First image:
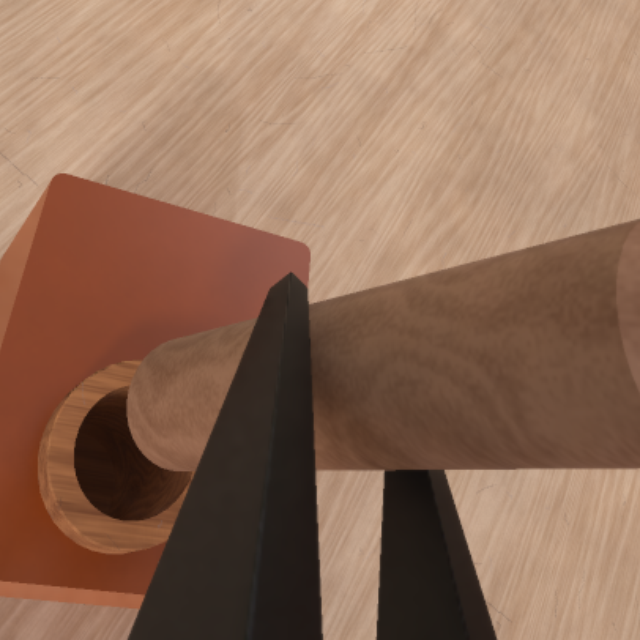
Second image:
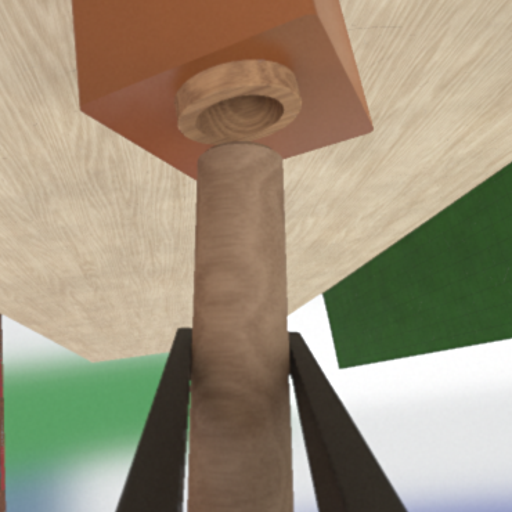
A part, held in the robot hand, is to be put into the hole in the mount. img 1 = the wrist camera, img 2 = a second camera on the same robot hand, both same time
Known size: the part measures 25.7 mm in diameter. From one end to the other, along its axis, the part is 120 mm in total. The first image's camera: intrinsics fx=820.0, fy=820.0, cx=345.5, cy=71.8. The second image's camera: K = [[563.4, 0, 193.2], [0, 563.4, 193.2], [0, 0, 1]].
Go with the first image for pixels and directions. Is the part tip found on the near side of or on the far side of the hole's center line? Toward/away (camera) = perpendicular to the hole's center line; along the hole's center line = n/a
Far side
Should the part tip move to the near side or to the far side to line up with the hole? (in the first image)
Near side
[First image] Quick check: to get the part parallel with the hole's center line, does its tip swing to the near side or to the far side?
Far side
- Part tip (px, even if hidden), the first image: (181, 403)
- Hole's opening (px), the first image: (137, 450)
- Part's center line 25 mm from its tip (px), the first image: (242, 394)
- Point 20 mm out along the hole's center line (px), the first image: (171, 433)
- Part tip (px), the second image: (239, 157)
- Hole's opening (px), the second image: (239, 118)
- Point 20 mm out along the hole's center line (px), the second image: (251, 181)
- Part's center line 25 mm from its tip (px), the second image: (240, 236)
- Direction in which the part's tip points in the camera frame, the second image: [0.03, -0.93, 0.37]
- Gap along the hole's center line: 0.0081 m
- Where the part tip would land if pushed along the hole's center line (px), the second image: (235, 133)
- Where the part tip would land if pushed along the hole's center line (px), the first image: (167, 410)
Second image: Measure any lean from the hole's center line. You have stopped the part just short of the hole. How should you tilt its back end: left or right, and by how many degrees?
Right, 9°
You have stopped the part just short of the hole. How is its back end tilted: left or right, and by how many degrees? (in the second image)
Left, 9°
